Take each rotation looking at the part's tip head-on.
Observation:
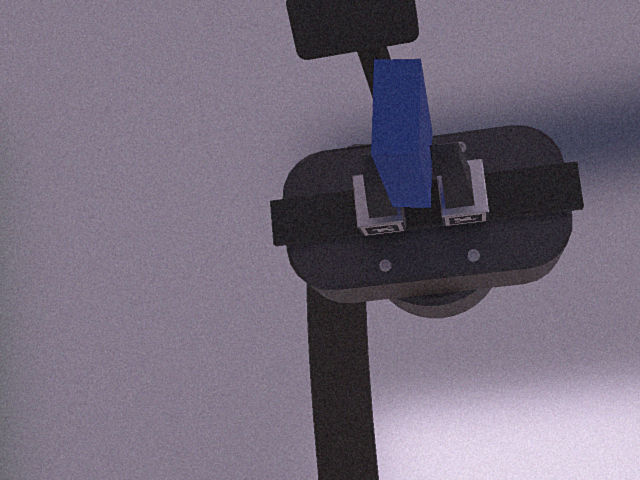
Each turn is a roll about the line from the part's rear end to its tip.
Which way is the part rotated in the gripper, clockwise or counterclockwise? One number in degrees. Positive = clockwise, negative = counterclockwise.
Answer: 7.6
